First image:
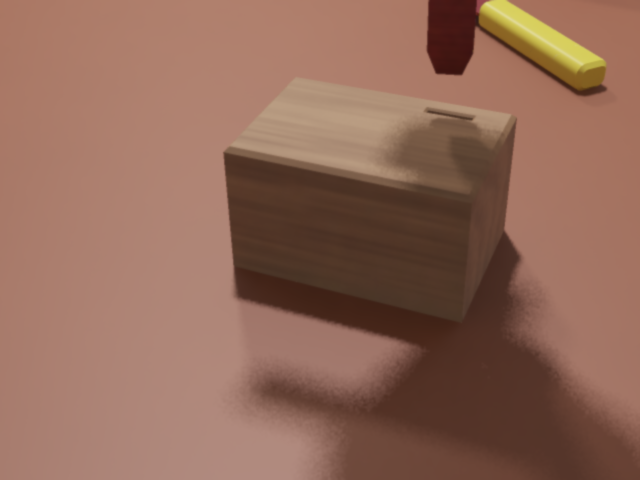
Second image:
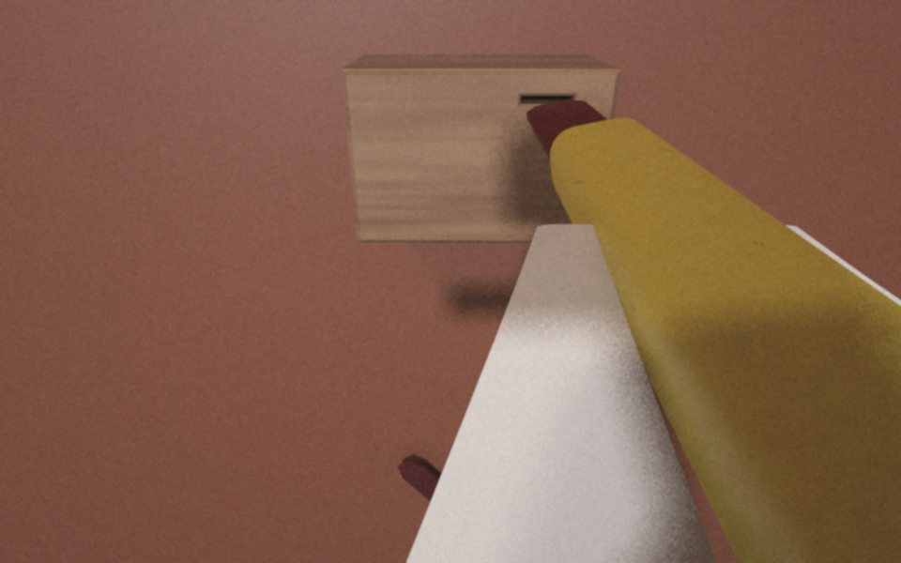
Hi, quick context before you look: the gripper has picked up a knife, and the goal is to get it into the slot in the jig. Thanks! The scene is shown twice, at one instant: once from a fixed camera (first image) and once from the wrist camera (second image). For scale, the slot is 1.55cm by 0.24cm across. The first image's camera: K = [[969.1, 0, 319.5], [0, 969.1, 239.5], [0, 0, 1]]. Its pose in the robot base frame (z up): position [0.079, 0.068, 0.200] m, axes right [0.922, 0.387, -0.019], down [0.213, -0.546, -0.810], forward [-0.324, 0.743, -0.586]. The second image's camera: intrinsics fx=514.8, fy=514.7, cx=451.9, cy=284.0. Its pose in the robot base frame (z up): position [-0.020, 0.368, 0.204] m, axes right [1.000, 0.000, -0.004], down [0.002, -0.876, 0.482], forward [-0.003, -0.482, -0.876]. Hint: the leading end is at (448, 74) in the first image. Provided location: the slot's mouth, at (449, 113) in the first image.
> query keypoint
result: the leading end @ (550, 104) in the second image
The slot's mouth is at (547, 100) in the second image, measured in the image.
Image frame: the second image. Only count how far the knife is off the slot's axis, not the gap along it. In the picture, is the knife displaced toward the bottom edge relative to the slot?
No
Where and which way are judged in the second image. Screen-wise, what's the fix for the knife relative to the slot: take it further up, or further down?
Take it further down on the screen.
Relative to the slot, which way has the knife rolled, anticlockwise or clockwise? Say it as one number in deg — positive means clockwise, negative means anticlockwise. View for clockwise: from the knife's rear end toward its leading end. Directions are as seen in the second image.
-12
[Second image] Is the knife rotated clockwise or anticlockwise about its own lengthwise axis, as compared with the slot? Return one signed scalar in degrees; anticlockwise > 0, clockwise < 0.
12
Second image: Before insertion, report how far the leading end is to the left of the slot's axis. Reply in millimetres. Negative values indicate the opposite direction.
1.4
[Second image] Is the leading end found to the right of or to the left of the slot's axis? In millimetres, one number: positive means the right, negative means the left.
-1.4
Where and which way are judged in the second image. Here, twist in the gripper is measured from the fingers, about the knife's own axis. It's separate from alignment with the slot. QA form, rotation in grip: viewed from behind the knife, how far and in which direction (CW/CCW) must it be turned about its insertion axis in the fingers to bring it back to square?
12° CW
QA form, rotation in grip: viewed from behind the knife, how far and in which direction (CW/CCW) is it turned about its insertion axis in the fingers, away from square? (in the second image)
12° CCW
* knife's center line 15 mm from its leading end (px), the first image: (451, 30)
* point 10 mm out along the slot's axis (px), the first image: (451, 86)
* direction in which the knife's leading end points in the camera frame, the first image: [0.03, 0.81, 0.58]
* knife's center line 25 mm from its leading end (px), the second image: (567, 124)
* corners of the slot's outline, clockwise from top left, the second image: (521, 96), (575, 96), (574, 104), (520, 104)
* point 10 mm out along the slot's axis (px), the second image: (553, 106)
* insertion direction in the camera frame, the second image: [0.00, -0.48, 0.88]
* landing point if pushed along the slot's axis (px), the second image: (543, 96)
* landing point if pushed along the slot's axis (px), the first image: (446, 111)
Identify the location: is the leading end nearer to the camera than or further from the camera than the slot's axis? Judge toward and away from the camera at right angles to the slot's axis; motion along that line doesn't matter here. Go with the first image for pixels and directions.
further
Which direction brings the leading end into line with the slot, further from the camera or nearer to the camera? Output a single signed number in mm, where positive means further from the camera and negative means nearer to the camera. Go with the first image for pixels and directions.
-1.5
